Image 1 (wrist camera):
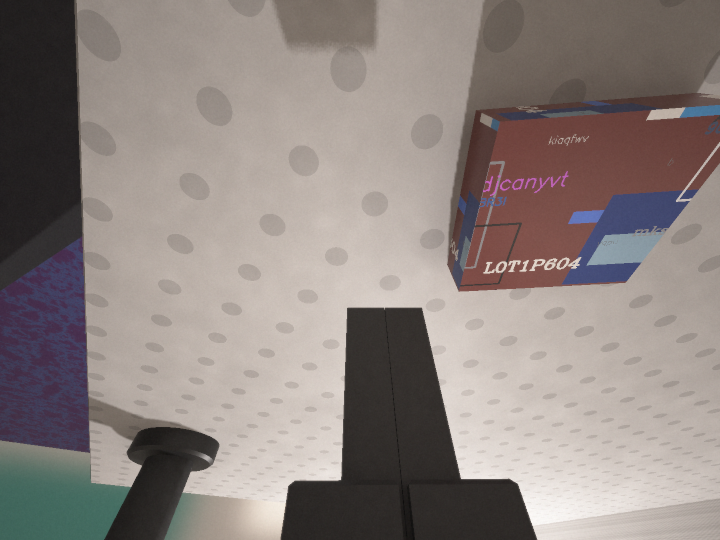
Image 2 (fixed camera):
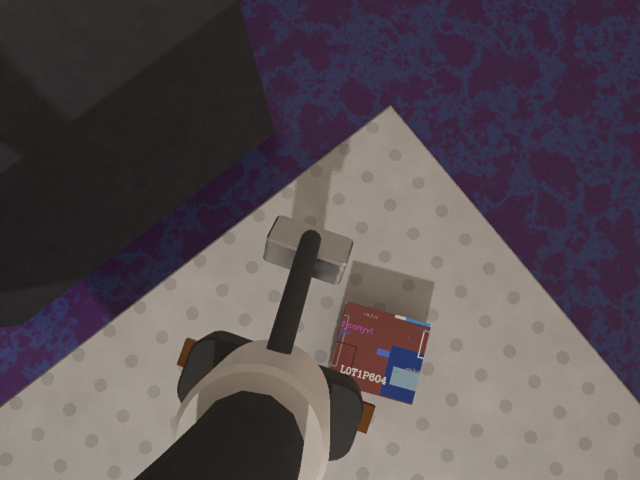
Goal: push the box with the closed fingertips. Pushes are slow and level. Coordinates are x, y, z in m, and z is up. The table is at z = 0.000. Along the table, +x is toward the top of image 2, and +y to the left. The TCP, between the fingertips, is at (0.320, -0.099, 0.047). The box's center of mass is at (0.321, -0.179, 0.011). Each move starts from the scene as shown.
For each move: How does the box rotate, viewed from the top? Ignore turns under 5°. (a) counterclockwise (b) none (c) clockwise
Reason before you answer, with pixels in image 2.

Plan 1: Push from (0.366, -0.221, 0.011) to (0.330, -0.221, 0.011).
Center of mass: (378, 351)
Path: (421, 301) to (423, 341)
Looking along the push, its line passes 0.042 m left of the center of mass.
Pushing on the left turns it clockwise.
Answer: c

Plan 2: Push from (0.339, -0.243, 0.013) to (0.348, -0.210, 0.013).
Center of mass: (378, 351)
Path: (446, 330) to (410, 321)
Looking along the push, its line passes 0.034 m right of the center of mass.
Pushing on the right turns it counterclockwise.
Answer: a

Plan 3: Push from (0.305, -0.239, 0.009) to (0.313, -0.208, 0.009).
Center of mass: (378, 351)
Path: (442, 368) to (409, 359)
The line of the push goes through the center of mass.
That leaves almost no lever to turn it.
Answer: b

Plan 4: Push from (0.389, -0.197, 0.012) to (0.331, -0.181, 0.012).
Center of mass: (378, 351)
Path: (395, 276) to (379, 339)
Looking along the push, its line passes 0.001 m right of the center of mass.
That leaves almost no lever to turn it.
Answer: b

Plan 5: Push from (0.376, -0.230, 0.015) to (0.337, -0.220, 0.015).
Center of mass: (378, 351)
Path: (433, 290) to (422, 333)
Looking along the push, its line passes 0.035 m left of the center of mass.
Pushing on the left turns it clockwise.
Answer: c

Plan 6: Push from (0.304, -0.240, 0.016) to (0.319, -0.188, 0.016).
Center of mass: (378, 351)
Path: (445, 370) to (388, 354)
The line of the push goes through the center of mass.
That leaves almost no lever to turn it.
Answer: b
